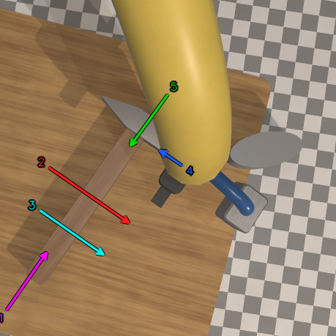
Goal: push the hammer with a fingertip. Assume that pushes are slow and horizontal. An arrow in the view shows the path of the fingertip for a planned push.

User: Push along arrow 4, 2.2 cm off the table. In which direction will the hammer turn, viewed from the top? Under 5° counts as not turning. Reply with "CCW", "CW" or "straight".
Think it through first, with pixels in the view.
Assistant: The push goes from (181, 165) to (160, 150).
In the view, it goes mostly left.
The center of mass is at (137, 136).
The push's line passes through the center of mass.
Pushing left, through the center of mass, slides it with almost no turn.
Answer: straight
